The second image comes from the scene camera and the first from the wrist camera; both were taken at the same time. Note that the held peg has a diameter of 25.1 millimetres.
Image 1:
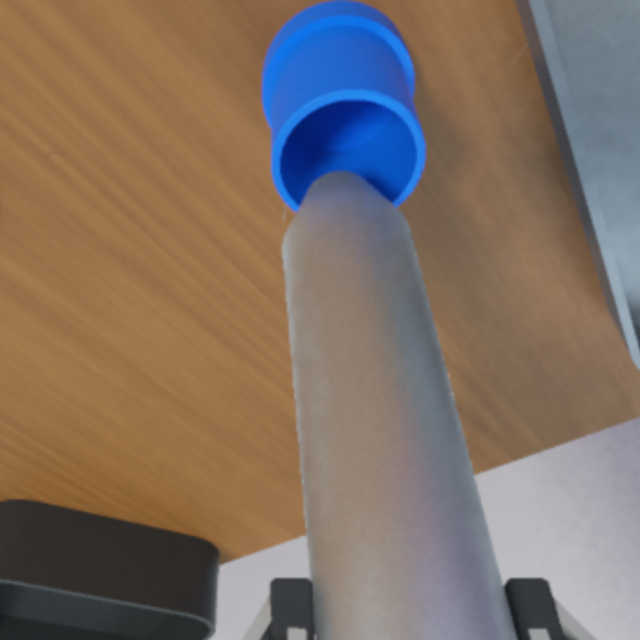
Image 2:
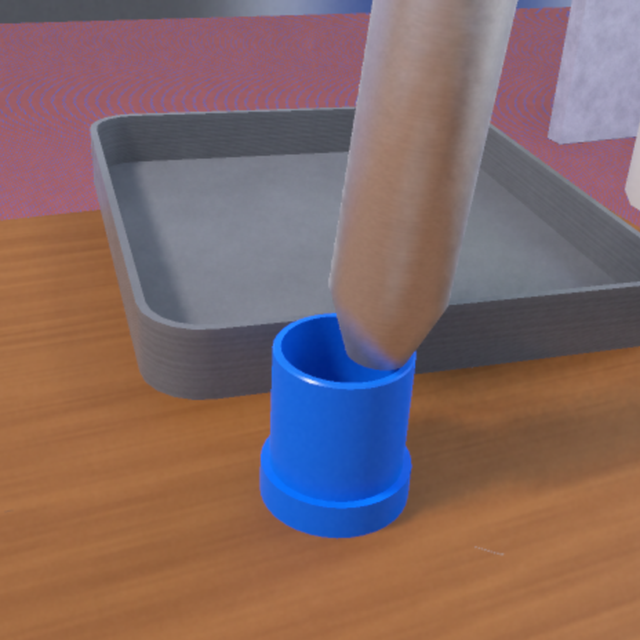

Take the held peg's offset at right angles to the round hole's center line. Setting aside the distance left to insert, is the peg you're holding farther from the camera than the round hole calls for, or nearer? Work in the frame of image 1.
Farther

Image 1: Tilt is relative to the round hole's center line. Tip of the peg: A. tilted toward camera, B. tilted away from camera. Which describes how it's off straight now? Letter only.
A

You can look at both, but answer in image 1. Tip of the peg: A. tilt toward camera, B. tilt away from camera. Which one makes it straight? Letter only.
B

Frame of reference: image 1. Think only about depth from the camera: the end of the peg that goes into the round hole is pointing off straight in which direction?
Toward the camera

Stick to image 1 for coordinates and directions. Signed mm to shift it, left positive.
-3 mm

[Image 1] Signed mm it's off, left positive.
3 mm

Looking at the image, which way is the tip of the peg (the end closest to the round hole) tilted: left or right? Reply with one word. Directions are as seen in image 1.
left

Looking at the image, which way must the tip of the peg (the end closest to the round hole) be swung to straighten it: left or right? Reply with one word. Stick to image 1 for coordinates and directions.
right

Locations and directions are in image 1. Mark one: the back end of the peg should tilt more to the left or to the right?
left
